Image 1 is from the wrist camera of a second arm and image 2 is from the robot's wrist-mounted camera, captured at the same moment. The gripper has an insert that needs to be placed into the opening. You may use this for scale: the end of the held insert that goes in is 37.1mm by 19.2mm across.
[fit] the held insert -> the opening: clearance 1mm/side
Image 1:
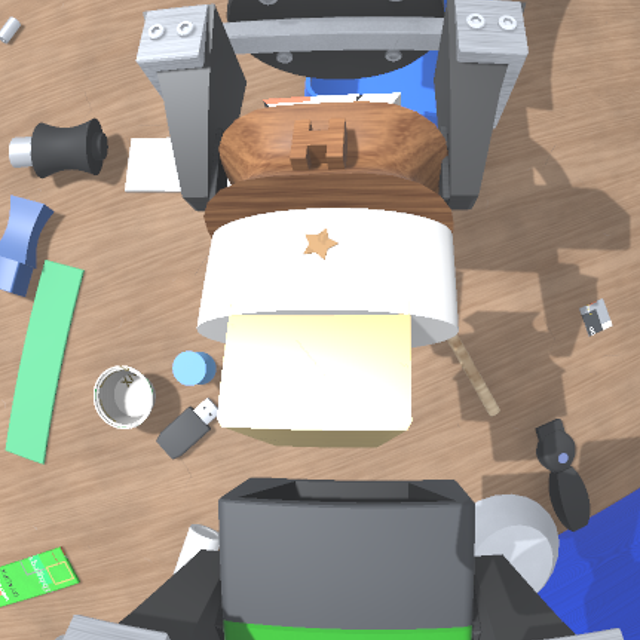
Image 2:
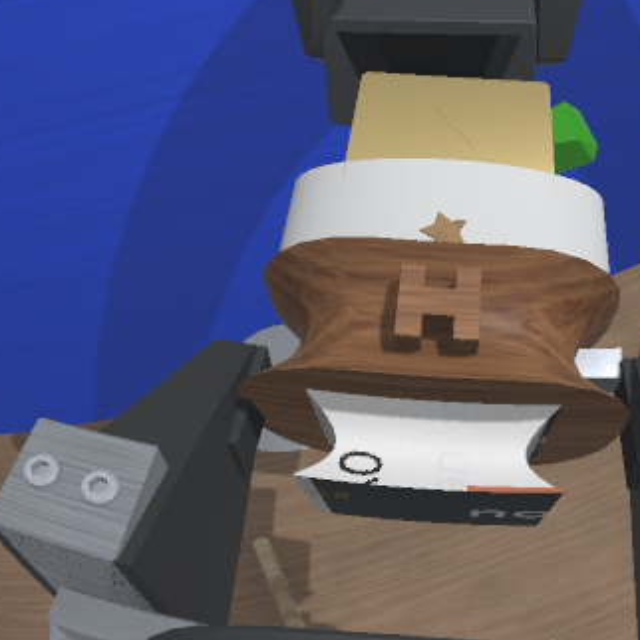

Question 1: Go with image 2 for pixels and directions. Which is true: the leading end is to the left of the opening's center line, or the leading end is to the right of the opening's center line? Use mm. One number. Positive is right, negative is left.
6.2
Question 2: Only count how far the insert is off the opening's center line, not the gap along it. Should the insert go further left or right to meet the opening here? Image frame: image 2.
left
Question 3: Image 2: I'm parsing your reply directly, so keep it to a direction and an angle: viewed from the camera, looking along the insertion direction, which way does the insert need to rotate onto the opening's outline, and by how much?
counterclockwise 3°
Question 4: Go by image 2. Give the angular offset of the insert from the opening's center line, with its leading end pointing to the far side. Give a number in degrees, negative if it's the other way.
-16
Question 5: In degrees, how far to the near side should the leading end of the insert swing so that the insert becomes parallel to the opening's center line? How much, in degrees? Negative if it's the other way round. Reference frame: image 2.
-16
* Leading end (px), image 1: [318, 439]
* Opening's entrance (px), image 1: [348, 491]
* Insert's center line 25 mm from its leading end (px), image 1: [324, 326]
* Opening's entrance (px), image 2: [428, 77]
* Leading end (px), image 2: [454, 107]
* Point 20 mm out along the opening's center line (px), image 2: [421, 126]
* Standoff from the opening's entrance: 10.4 mm
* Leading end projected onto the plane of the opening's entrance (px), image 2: [456, 82]
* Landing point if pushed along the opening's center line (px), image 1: [319, 489]
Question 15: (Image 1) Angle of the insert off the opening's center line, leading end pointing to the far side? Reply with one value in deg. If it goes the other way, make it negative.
-16
